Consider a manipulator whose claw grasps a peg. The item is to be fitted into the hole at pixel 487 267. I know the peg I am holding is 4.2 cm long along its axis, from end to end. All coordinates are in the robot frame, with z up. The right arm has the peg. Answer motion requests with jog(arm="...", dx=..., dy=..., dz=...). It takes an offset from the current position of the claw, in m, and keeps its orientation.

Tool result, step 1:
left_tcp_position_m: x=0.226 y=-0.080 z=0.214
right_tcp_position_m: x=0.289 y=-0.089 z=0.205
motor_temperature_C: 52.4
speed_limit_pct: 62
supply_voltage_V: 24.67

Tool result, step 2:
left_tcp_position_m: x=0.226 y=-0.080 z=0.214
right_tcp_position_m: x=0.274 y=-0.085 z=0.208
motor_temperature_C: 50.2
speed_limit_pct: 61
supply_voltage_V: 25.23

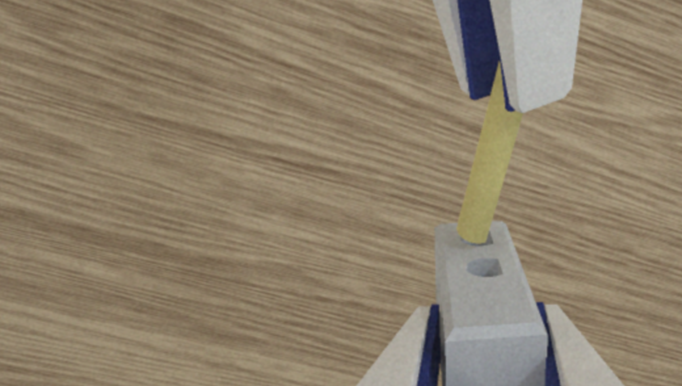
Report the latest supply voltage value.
25.23 V
